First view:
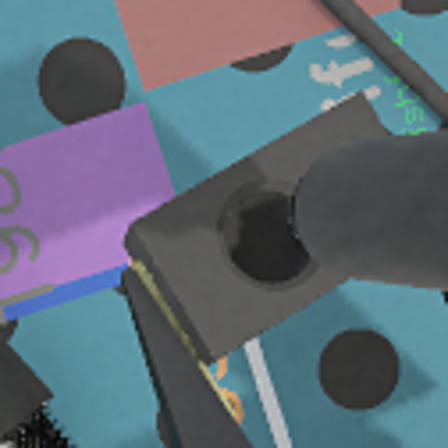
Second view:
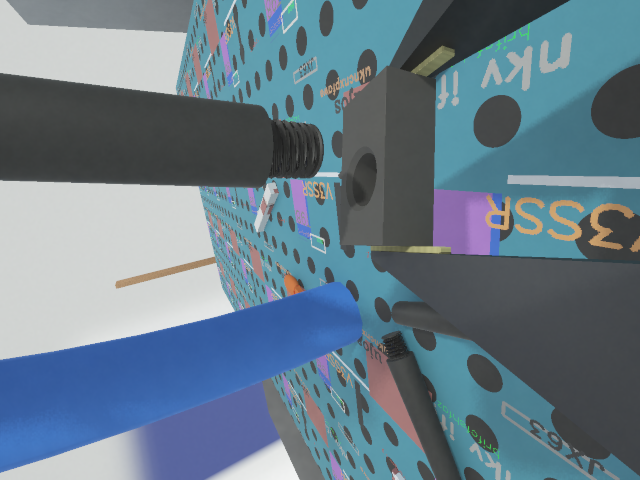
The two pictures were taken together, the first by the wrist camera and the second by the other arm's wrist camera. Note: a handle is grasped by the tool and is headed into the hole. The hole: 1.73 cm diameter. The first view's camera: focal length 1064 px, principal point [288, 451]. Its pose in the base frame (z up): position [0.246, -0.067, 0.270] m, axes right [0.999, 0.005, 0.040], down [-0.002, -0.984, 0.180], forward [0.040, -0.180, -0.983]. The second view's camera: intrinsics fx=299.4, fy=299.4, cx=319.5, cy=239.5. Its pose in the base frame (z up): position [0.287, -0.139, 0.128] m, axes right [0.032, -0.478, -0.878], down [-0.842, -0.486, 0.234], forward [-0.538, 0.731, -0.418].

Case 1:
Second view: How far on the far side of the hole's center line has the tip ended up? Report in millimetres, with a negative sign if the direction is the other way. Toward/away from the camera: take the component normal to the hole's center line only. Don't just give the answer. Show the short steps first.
The second view: tip at [310, 152], hole at [359, 179]
The first view: tip at [333, 210], hole at [272, 234]
Let g be the gap along the axis, d the offset away from the second view's camera, and s the offset downward in the second view
s ≈ -6.2 mm
In the second view it looks 15.6 mm out along the axis: 0.89 g + 0.46 d + 0.02 s = 15.6
In the first view it looks 4.5 mm across the axis (right is positive): -0.85 d - 0.52 s = 4.5
Solving: g = 18.4 mm, d = -1.5 mm
Final answer: -1.5

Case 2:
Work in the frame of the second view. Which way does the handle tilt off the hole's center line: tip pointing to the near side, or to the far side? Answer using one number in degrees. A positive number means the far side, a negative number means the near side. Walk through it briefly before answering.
If it were straight, the handle would be seen about 72° from end-on
It's seen about 59° from end-on
Its tail end leans 72 - 59 = 13° to the near side, so its tip points to the far side
Final answer: 13
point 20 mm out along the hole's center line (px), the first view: [298, 207]
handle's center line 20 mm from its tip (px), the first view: [368, 210]
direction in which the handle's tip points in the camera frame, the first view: [-0.22, -0.22, 0.95]
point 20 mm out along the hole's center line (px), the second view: [301, 172]
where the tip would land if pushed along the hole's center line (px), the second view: [365, 160]
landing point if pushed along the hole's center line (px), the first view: [306, 235]
